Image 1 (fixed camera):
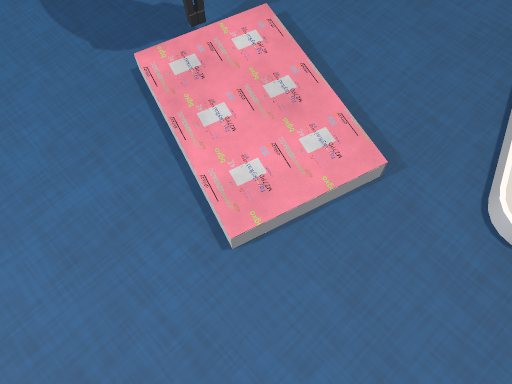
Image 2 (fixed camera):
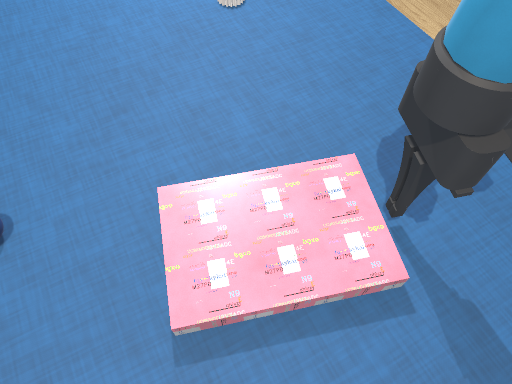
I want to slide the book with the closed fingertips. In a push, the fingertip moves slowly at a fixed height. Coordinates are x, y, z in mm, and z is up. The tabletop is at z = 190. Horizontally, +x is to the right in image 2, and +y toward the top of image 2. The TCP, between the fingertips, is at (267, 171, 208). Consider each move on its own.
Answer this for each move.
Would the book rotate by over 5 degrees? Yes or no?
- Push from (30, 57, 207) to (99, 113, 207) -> No
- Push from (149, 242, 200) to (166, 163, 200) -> Yes
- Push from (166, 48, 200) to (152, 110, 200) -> No
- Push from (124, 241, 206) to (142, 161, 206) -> No
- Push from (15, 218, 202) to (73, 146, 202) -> Yes
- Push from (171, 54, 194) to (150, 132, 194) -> No
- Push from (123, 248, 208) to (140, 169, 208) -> No
